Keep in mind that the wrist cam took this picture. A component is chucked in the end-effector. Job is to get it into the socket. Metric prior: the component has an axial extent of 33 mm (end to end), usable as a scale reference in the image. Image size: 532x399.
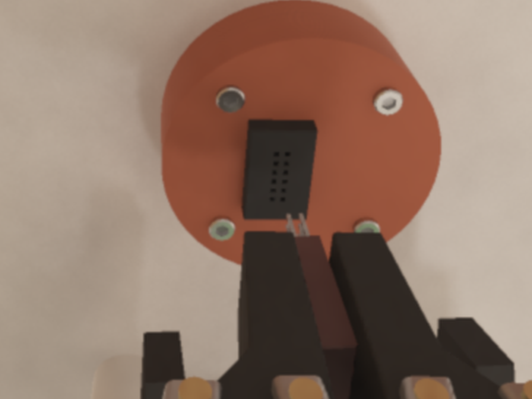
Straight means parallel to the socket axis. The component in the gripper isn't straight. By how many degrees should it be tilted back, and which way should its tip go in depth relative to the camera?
3°, tip away from the camera
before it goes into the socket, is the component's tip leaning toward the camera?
yes
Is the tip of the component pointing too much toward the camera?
Yes
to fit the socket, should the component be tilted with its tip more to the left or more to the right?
right
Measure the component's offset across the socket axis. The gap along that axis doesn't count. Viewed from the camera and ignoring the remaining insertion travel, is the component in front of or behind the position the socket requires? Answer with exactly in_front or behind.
in_front
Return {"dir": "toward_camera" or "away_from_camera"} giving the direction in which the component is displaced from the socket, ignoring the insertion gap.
{"dir": "toward_camera"}
